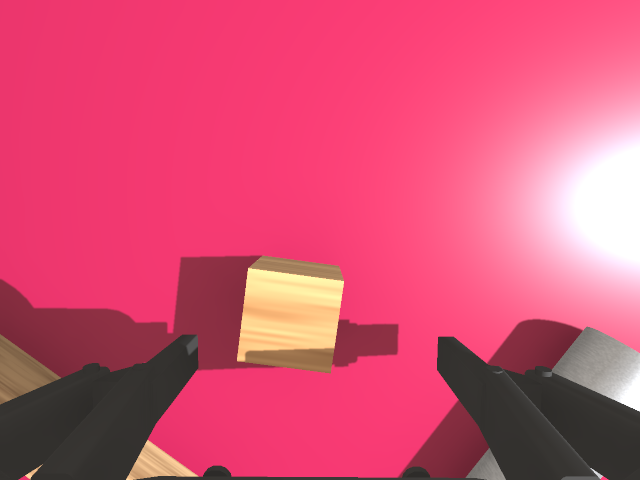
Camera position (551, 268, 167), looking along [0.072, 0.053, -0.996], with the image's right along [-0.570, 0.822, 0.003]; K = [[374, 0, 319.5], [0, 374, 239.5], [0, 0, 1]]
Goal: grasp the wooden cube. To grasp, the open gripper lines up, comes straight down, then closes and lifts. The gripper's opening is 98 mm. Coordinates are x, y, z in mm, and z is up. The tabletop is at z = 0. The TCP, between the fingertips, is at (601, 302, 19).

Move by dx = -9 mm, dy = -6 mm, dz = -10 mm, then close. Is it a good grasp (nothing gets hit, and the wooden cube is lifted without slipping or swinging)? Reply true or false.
true

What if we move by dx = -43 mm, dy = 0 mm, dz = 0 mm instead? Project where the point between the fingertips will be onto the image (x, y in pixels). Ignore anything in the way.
(379, 267)
